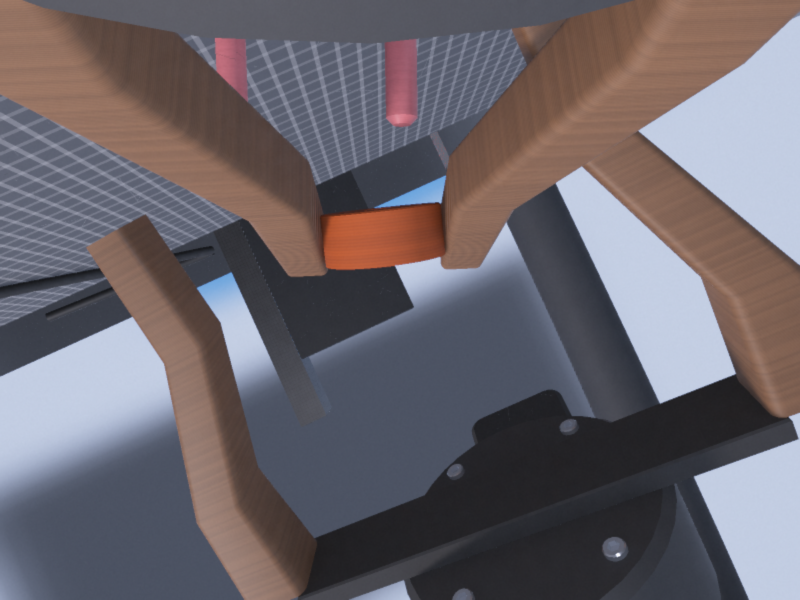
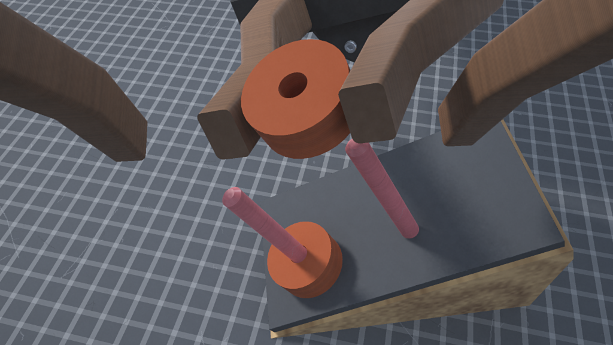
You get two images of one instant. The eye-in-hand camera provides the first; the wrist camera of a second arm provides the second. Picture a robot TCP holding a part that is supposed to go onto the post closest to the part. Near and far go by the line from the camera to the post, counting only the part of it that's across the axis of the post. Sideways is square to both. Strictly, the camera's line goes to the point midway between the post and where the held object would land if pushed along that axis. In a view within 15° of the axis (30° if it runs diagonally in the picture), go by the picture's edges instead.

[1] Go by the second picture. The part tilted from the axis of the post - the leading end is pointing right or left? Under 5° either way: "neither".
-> neither

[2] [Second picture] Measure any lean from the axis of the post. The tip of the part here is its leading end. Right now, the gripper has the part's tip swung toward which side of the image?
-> Left

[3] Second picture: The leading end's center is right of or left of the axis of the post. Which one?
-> Left

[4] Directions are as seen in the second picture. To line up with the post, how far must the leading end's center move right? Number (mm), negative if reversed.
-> 4.8

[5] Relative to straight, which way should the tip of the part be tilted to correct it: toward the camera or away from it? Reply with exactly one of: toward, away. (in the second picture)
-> toward

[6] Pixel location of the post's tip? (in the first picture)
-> (401, 124)

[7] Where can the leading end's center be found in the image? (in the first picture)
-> (380, 208)

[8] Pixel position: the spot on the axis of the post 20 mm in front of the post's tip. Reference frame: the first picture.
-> (403, 224)

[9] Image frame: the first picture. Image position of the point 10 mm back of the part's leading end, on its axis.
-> (385, 256)

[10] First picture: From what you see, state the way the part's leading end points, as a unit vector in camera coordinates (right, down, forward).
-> [-0.11, -0.98, -0.17]

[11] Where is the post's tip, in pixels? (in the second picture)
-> (354, 143)

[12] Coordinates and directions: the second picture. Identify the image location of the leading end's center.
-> (310, 112)

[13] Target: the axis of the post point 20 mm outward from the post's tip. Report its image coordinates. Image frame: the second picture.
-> (323, 93)

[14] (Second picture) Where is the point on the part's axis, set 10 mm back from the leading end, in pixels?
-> (293, 86)

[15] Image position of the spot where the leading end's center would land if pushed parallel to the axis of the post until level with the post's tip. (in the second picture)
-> (337, 150)

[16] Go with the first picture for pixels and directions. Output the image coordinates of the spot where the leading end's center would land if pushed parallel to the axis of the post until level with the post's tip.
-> (378, 126)
